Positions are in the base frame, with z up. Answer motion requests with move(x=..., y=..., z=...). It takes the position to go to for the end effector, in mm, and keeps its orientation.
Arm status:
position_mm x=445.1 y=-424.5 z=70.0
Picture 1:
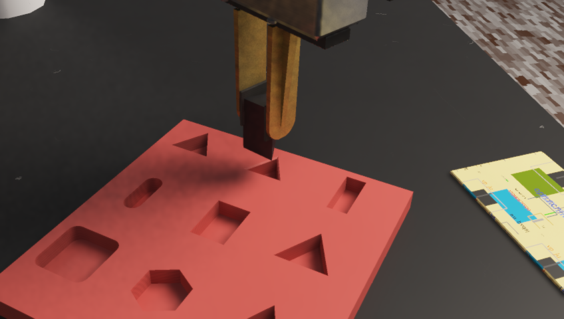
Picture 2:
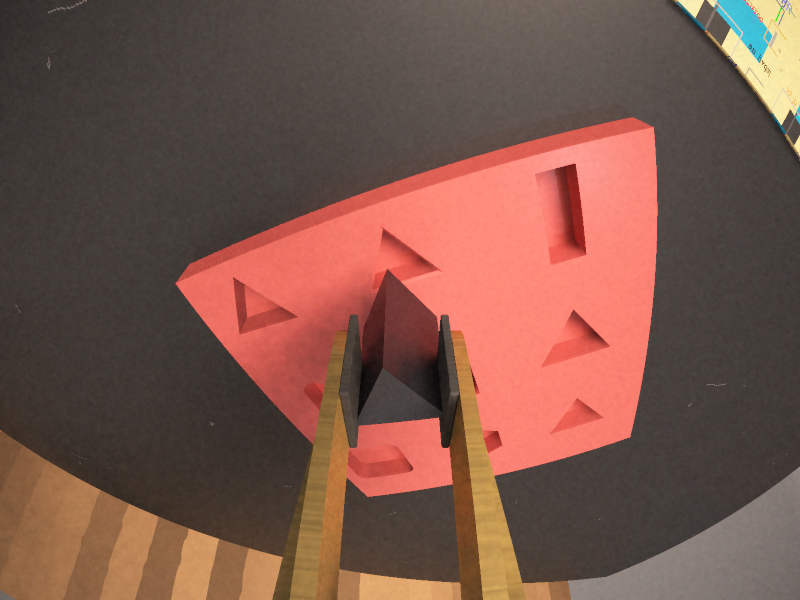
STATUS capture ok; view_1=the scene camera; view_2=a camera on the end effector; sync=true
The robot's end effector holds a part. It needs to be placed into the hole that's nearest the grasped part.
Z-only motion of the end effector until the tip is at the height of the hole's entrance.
move(x=445.1, y=-424.5, z=55.2)
